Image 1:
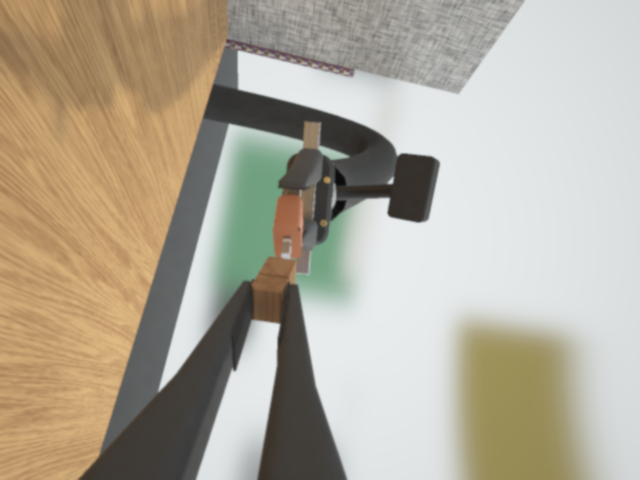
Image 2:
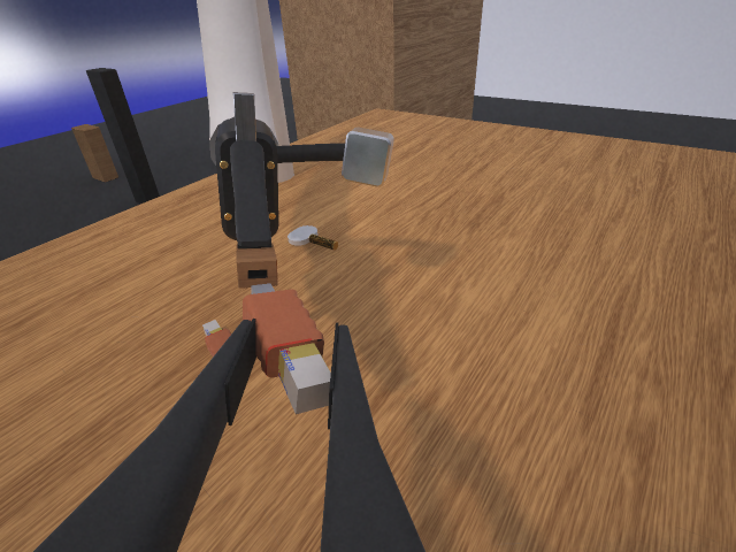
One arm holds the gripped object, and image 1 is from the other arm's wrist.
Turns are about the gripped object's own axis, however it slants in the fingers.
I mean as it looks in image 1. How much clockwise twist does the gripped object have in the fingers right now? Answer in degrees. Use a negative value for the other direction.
-5
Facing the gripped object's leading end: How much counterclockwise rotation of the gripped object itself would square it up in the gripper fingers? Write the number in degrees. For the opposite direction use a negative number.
-5
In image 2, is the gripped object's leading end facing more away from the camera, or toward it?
Away
